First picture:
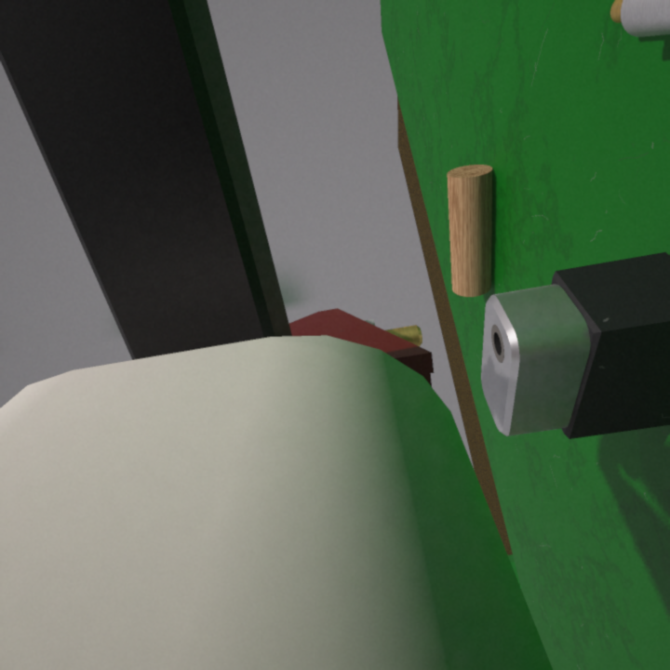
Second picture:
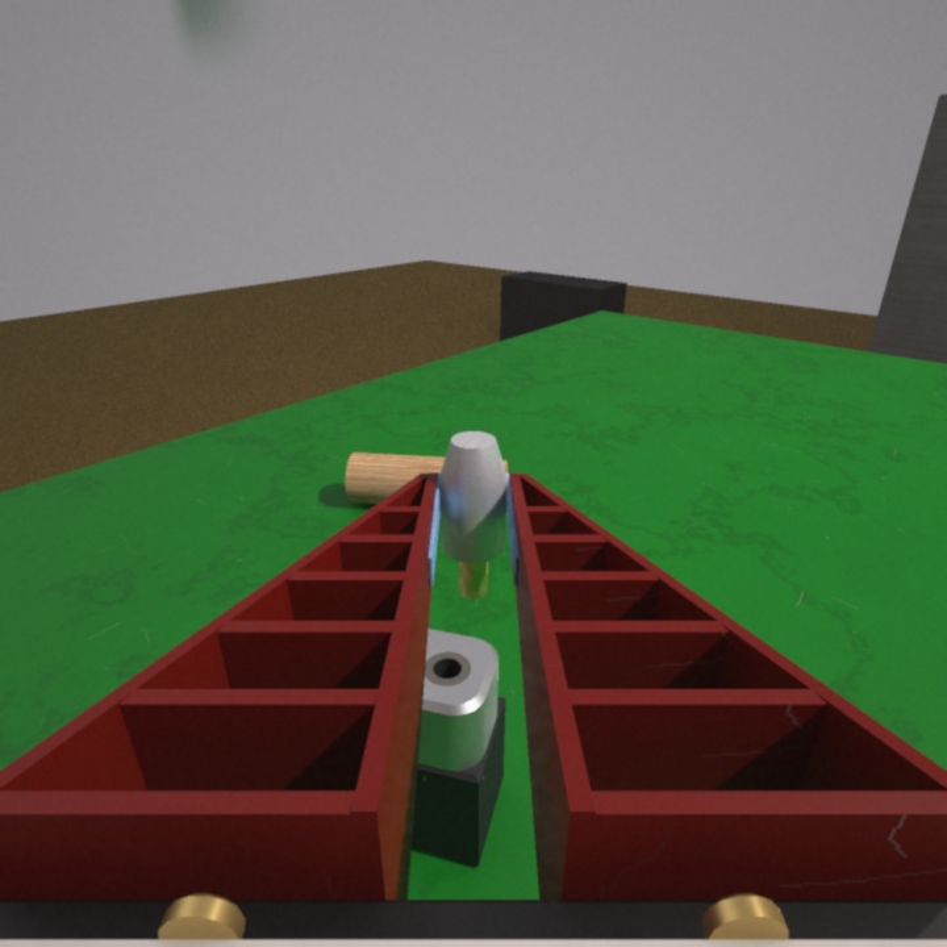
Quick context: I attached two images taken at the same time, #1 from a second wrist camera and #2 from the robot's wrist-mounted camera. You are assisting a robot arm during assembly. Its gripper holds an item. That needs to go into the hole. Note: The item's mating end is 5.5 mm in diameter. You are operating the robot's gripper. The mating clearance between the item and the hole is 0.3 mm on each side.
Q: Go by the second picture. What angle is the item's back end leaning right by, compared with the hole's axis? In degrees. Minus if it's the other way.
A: 0

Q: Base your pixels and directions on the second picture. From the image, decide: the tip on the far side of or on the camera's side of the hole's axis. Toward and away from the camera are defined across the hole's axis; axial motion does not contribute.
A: Far side

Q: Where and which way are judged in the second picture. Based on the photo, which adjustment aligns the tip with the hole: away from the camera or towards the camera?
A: Towards

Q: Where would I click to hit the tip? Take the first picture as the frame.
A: [421, 335]

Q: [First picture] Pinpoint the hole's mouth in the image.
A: [497, 343]

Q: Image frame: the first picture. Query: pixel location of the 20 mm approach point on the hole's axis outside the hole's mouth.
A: [418, 356]

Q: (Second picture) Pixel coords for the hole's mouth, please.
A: [447, 668]

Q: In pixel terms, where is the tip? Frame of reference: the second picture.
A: [473, 592]

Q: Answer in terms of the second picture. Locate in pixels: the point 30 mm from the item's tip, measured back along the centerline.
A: [473, 453]

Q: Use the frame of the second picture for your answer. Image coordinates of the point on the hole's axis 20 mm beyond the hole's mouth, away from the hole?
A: [445, 589]

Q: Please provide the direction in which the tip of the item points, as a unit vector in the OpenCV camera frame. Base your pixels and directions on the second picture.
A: [0.00, 0.90, 0.44]

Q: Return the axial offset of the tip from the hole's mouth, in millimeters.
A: 18.6 mm

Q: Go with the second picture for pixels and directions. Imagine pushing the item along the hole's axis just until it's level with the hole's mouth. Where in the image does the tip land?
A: [473, 665]

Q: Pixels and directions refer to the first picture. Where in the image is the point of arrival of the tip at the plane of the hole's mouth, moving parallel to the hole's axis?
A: [495, 322]

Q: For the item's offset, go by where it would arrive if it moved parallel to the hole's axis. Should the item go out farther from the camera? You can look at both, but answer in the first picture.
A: Yes

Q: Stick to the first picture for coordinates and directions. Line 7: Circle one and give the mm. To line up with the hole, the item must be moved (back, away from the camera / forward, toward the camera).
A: Back, away from the camera, 1.8 mm
